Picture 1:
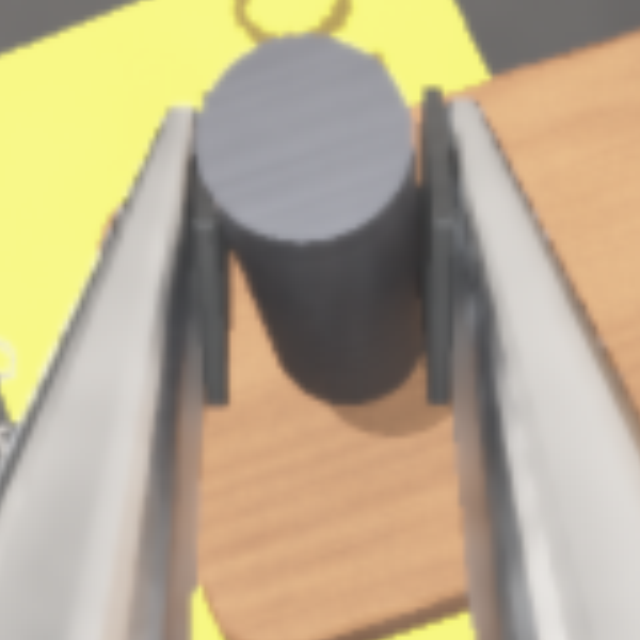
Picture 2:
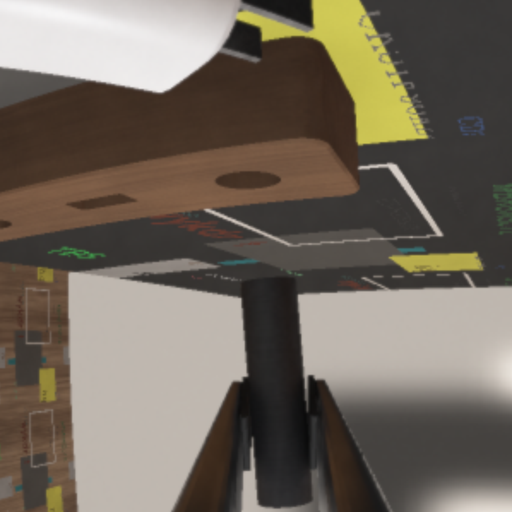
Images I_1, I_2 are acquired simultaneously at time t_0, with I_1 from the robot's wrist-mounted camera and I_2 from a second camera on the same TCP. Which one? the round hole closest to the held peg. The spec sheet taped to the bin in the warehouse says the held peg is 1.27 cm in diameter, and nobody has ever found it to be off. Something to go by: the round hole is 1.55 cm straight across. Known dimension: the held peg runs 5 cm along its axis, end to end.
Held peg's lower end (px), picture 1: (348, 328)
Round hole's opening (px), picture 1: (392, 354)
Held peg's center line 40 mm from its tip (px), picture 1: (315, 184)
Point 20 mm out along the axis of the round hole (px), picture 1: (398, 299)
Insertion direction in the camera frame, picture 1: [0.03, 0.32, 0.95]
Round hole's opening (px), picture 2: (247, 180)
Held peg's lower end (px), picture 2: (268, 281)
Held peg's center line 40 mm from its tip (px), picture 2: (282, 459)
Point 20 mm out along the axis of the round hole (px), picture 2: (249, 263)
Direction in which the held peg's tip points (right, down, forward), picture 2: [-0.08, -1.00, -0.05]
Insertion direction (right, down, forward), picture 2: [-0.02, -1.00, -0.07]
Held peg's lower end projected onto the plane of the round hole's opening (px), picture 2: (265, 175)
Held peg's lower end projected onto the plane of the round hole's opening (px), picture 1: (347, 392)
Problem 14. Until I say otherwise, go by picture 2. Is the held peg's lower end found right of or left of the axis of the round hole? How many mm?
Right, 4 mm
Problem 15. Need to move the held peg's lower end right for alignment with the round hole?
No
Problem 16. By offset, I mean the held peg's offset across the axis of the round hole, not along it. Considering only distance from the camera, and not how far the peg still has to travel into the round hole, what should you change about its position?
Move it farther from the camera
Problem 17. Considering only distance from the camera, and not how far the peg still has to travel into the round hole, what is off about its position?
It is too close to the camera
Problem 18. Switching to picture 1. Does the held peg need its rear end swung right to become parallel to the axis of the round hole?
Yes
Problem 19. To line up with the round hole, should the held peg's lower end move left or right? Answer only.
Right
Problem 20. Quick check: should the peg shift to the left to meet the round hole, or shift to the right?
It should shift to the right.
